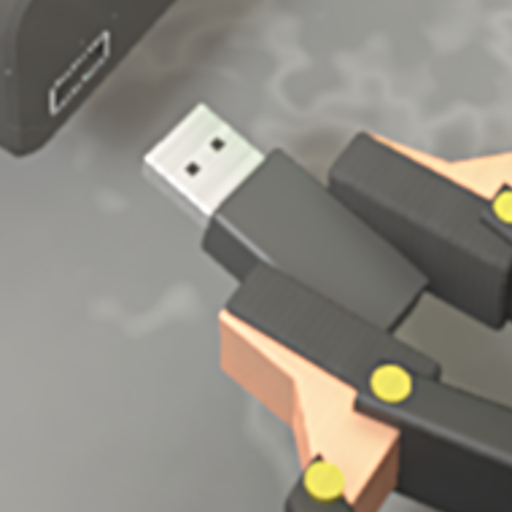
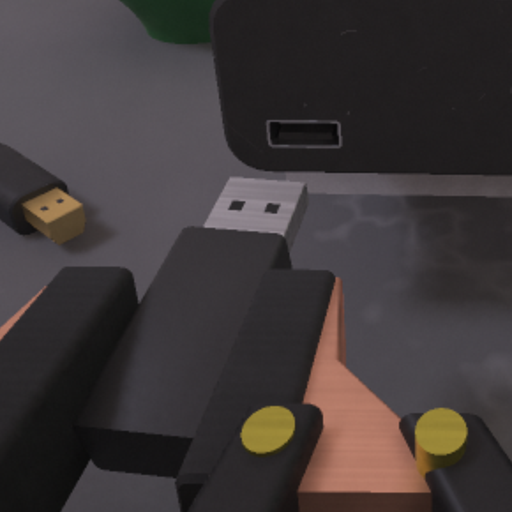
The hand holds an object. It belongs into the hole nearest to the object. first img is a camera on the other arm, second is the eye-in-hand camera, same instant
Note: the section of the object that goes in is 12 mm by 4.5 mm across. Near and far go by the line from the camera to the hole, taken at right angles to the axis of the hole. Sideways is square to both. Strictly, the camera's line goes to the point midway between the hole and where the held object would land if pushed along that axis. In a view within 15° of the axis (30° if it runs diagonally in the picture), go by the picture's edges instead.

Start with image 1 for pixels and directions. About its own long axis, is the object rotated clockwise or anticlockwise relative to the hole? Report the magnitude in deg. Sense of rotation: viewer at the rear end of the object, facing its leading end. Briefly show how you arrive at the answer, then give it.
Across its leading end, its midline runs from (142, 165) to (198, 110)
Matched to the hole, that would run from (142, 165) to (198, 110)
So it's rolled about 0°
Answer: 0°

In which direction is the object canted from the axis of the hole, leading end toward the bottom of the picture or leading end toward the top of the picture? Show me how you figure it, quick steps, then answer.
Leading end at (170, 137)
30 mm back along its center line: (342, 287)
If it were straight, that would be at (359, 250)
The difference has a component of 40.2 px toward the bottom of the picture
At about 7.85 px/mm, that's 40.2 / 7.85 = 5.1 mm
Its rear end leans asin(5.1 / 30) = 10° that way, so its leading end points toward the top of the picture
Answer: Up

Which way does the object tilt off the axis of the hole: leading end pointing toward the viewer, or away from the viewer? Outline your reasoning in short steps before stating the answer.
If it were straight, the object would be seen about 71° from end-on
It's seen about 77° from end-on
Its rear end leans 77 - 71 = 6° away from the viewer, so its leading end points toward the viewer
Answer: Toward

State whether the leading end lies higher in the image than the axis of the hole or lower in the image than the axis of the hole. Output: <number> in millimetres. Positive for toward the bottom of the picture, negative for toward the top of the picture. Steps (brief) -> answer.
Leading end at (170, 137), hole at (79, 72)
Gap along the axis ≈ 16.6 mm
Pushed straight in, it lands at (73, 79)
Its miss has a component of 8.6 px toward the bottom of the picture
Scale that way ≈ 7.29 px/mm
Offset = 8.6 / 7.29 = 1.2 mm
Answer: 1.2

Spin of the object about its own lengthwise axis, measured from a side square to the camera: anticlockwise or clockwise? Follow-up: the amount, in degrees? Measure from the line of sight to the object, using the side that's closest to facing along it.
Clockwise, 28°
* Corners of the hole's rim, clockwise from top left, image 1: (105, 33), (105, 55), (53, 112), (52, 91)
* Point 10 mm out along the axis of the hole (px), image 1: (137, 107)
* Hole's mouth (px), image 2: (304, 134)
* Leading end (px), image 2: (270, 189)
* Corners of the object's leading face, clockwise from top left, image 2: (229, 175), (306, 181), (310, 202), (235, 196)
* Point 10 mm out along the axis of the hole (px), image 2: (290, 165)
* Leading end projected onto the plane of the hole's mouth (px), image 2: (296, 133)
